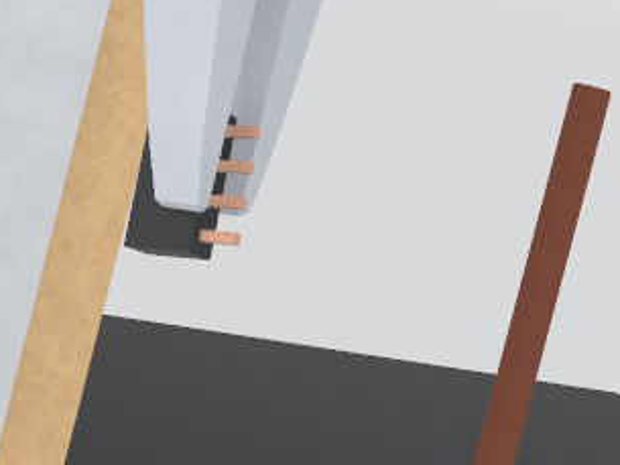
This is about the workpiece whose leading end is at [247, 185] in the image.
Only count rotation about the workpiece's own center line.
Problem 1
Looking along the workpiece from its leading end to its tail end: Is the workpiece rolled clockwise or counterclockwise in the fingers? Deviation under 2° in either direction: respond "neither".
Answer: clockwise
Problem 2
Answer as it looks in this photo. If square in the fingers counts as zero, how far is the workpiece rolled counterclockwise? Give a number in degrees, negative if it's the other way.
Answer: -9.8
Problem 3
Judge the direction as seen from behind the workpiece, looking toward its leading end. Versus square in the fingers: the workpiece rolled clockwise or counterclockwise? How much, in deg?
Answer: counterclockwise, 9.8°
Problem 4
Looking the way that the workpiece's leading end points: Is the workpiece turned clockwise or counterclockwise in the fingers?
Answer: counterclockwise
